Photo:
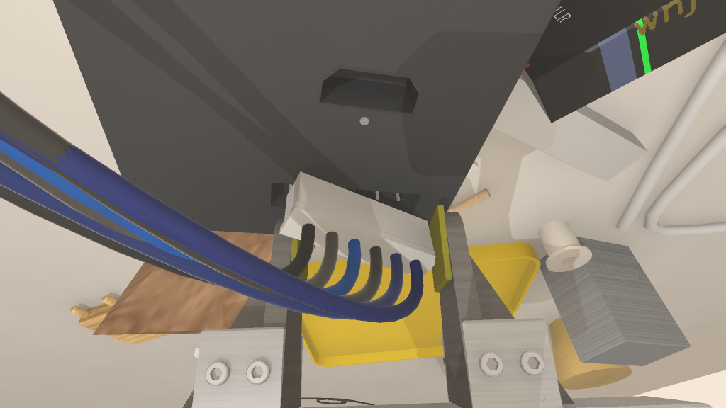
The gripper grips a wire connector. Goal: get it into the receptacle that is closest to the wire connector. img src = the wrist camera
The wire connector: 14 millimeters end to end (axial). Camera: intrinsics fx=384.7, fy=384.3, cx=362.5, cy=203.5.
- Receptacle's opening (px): [346, 200]
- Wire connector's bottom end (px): [360, 208]
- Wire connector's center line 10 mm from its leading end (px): [363, 234]
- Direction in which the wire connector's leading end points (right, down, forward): [-0.08, -0.66, 0.75]
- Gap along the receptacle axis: 1.7 mm
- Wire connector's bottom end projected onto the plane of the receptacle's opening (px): [360, 203]
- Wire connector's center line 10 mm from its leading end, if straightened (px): [363, 237]

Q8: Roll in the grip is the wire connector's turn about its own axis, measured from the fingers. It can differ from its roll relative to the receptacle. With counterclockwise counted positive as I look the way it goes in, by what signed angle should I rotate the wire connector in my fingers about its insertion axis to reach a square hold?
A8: 31°

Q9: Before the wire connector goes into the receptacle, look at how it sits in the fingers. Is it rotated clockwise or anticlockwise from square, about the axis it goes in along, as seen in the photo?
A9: It's rotated clockwise from square.

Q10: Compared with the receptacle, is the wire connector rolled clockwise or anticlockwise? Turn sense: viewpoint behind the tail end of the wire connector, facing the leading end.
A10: Clockwise

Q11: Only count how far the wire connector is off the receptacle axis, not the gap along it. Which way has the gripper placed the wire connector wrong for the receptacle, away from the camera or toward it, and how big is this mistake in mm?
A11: Away from the camera, 1.6 mm.

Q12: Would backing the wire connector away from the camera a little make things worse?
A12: Yes

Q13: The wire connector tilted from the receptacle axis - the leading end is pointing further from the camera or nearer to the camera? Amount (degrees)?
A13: Further, 8 degrees

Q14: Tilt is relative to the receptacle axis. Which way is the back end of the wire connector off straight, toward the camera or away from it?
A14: Toward the camera, by 8°.

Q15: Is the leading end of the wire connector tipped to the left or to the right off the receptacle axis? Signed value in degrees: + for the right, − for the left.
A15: -1
